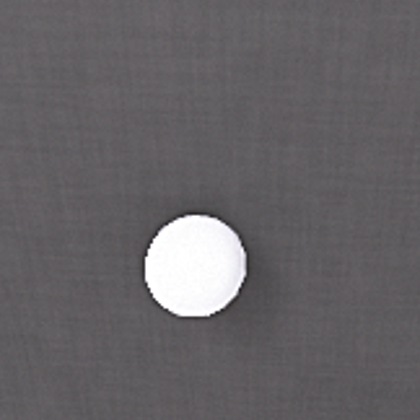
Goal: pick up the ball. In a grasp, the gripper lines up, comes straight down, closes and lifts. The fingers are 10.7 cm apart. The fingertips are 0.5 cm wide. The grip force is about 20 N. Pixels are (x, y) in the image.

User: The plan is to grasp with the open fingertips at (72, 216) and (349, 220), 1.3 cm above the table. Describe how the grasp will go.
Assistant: A finger catches its edge, and pushes it aside.
